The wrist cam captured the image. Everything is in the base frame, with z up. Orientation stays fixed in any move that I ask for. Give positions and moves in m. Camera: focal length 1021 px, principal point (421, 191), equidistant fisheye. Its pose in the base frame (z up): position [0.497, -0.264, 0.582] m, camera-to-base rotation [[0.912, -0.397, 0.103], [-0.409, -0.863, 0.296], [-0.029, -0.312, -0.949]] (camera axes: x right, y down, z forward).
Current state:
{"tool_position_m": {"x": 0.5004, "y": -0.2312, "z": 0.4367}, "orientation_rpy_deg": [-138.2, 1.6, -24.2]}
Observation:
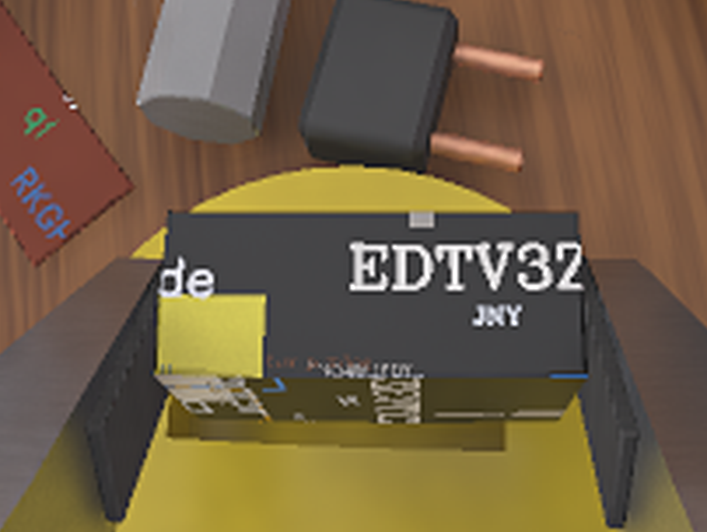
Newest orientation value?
[-138.2, 1.6, -24.2]
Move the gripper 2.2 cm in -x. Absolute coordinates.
{"x": 0.4784, "y": -0.2312, "z": 0.4367}
